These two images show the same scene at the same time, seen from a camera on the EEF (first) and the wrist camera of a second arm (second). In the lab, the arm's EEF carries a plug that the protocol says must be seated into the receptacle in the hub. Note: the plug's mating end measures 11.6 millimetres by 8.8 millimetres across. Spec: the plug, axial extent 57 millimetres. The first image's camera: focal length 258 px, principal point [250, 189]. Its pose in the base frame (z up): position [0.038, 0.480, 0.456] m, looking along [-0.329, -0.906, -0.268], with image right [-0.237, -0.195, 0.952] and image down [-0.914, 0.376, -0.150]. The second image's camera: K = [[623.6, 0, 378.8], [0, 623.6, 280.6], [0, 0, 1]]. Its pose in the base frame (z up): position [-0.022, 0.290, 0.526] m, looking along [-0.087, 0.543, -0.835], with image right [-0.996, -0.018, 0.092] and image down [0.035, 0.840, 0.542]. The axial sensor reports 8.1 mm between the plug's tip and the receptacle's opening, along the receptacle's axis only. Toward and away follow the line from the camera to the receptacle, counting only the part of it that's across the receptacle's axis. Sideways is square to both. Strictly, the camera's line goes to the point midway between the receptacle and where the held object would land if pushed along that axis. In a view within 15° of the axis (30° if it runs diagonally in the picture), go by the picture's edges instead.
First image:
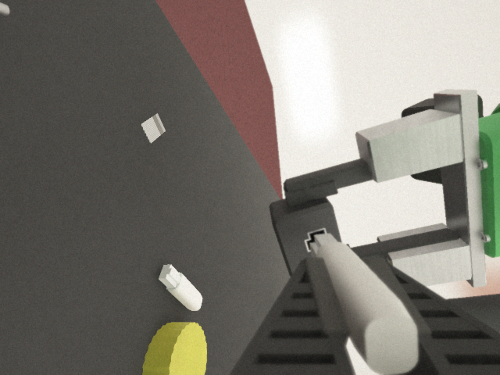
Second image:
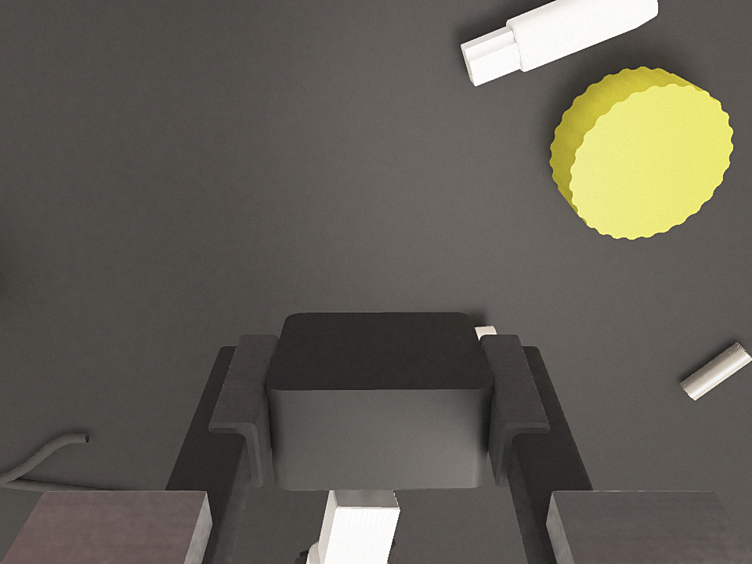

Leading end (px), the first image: [323, 247]
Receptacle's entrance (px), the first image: [319, 242]
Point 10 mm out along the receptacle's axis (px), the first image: [325, 255]
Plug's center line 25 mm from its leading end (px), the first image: [342, 274]
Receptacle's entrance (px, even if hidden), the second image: [380, 457]
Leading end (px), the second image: [365, 495]
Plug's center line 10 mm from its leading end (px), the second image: [355, 539]
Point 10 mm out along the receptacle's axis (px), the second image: [380, 503]
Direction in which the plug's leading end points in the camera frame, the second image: [0.20, -0.93, -0.32]
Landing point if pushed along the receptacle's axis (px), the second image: [364, 458]
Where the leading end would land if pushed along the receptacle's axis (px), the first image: [318, 237]

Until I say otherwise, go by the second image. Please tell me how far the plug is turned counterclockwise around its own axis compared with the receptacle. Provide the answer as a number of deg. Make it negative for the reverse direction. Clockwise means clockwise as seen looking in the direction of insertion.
-11

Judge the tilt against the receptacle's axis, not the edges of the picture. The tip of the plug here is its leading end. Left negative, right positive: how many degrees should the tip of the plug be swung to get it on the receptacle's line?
-11°

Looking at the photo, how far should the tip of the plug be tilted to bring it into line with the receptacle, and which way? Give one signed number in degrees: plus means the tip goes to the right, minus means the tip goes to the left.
-11°

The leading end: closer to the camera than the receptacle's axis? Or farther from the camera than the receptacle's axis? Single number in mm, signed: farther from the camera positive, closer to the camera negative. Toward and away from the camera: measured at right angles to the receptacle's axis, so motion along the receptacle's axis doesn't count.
-0.2
